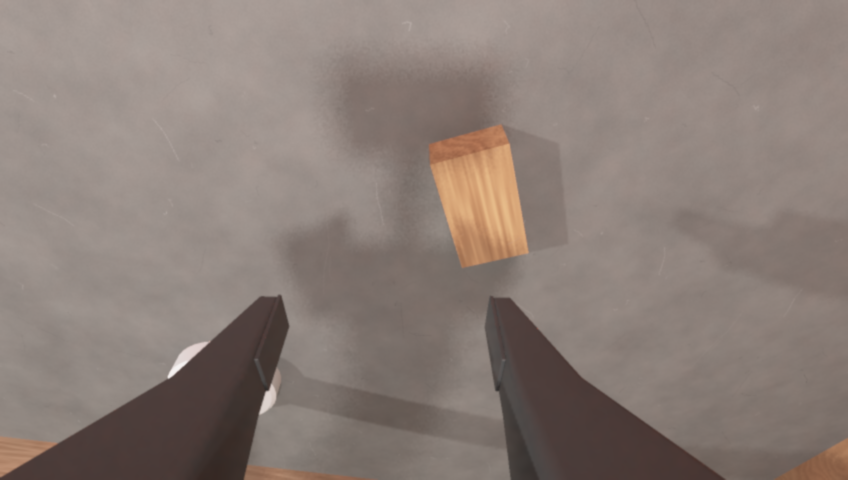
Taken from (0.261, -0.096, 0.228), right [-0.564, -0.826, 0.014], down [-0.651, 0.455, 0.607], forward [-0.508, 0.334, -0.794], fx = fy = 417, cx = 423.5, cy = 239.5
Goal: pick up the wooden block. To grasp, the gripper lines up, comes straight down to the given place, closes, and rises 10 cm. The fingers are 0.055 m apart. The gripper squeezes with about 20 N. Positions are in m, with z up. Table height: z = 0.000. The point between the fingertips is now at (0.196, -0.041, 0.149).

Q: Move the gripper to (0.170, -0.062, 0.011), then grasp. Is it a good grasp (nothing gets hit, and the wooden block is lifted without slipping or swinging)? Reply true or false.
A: false

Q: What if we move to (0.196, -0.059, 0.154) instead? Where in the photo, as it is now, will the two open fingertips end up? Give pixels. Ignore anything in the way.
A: (332, 296) and (552, 297)

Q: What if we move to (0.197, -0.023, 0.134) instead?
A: (255, 296) and (430, 297)
